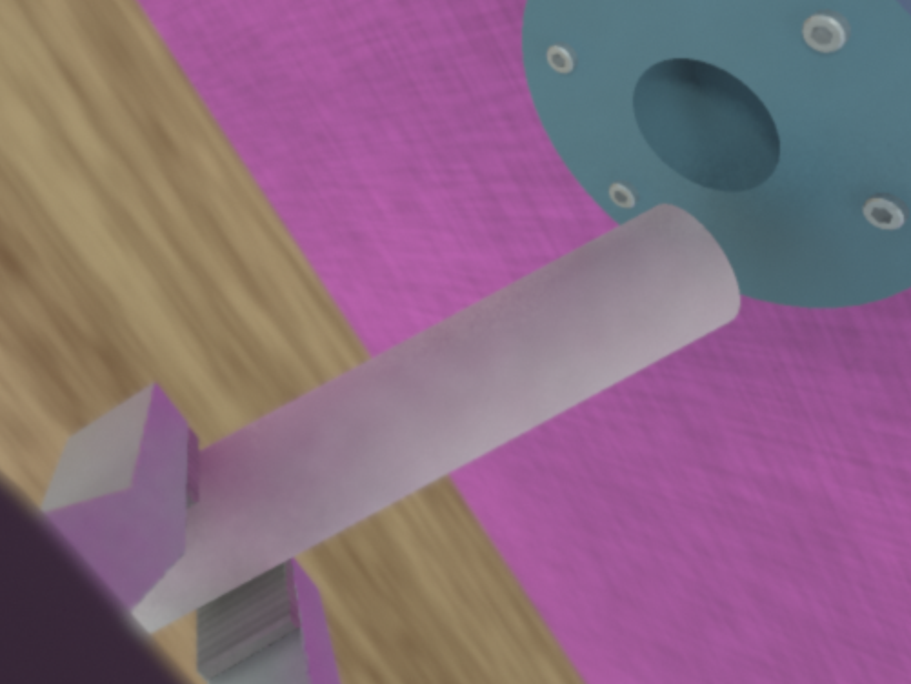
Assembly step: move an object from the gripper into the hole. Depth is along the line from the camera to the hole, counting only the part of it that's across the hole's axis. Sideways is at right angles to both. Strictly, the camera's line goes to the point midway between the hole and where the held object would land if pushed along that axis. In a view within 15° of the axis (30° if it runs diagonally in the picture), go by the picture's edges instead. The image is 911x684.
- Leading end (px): [691, 263]
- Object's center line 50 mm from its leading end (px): [358, 442]
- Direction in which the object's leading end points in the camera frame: [0.88, -0.47, 0.02]
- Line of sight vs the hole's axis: 50°
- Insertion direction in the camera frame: [0.74, -0.62, 0.24]
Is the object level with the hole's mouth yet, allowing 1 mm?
No
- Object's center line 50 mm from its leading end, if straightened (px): [429, 519]
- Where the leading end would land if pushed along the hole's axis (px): [739, 217]
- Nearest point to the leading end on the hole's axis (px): [652, 173]
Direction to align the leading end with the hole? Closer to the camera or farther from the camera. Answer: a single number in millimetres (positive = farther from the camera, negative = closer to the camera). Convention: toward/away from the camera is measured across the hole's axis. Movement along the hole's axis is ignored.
-8.7
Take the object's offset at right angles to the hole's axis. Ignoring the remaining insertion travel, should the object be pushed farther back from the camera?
No.
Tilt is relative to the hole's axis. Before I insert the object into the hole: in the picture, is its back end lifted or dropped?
Lifted
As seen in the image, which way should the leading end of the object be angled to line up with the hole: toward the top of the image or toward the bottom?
top
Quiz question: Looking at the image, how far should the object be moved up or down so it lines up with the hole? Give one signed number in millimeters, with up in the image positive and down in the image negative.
+11.6 mm
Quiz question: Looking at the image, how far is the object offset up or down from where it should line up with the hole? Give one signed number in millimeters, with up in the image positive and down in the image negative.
-11.6 mm
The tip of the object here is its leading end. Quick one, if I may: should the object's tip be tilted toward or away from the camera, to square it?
Away
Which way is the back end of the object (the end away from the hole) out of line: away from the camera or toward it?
Away from the camera
